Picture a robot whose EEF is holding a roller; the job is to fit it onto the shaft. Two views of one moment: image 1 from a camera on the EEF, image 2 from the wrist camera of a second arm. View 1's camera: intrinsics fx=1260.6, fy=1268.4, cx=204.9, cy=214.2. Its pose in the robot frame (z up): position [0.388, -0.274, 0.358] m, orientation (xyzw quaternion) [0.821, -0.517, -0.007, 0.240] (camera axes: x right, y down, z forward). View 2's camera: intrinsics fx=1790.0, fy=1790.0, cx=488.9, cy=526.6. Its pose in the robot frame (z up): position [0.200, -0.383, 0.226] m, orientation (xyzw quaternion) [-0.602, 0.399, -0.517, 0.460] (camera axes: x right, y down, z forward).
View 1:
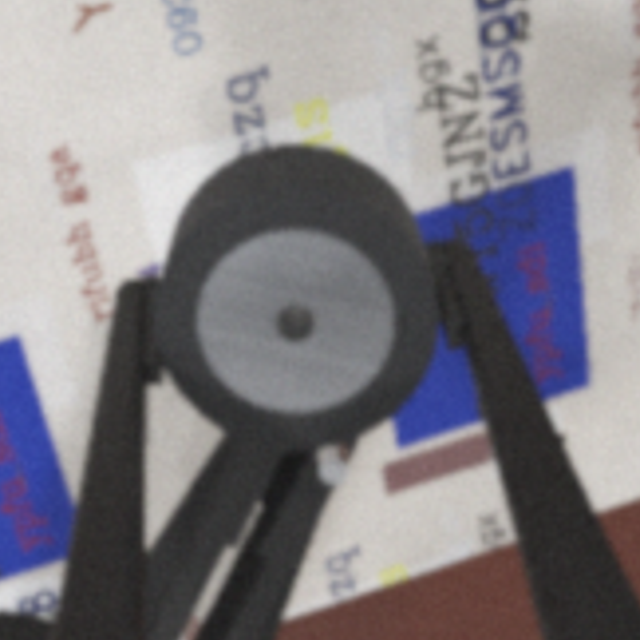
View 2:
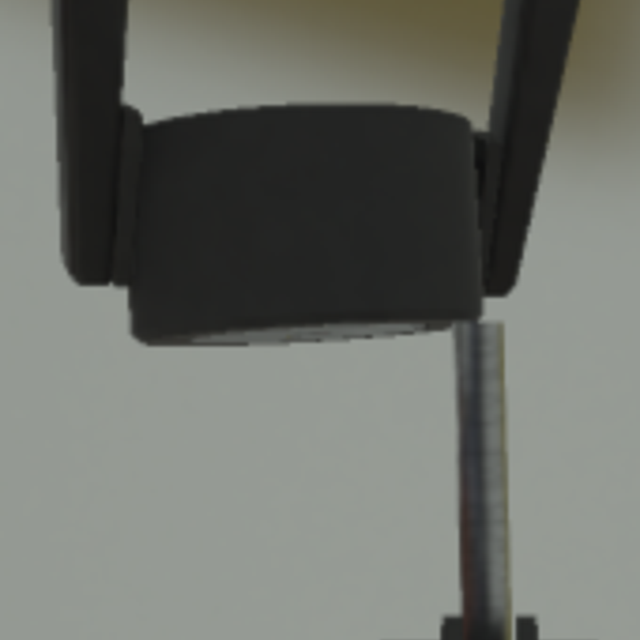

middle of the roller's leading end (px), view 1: [295, 264]
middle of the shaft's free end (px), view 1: [334, 472]
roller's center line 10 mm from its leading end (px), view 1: [295, 298]
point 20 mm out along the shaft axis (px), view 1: [345, 568]
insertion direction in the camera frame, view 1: [0.04, -0.34, 0.94]
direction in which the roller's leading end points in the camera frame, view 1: [0.07, -0.33, 0.94]
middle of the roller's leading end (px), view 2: [309, 334]
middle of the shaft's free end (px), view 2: [477, 322]
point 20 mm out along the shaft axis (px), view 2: [469, 39]
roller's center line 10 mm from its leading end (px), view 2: [301, 216]
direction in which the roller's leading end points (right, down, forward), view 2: [0.06, 1.00, 0.06]
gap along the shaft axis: 0.7 mm
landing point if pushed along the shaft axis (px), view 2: [310, 341]
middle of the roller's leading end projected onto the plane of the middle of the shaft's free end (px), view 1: [295, 262]
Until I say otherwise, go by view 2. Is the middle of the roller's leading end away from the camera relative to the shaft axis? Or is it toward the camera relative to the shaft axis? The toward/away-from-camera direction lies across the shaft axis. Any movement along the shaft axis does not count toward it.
away
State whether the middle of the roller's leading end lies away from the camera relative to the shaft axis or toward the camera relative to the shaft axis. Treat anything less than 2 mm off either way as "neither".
away
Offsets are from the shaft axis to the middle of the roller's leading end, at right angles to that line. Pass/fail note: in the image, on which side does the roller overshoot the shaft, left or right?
Left
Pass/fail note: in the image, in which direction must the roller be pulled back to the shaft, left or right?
Right
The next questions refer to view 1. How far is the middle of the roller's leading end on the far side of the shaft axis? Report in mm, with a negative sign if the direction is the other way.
-28.6
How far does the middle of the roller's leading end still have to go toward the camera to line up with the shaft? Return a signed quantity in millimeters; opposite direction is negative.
-28.6
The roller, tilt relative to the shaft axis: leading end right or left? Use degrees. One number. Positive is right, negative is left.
2
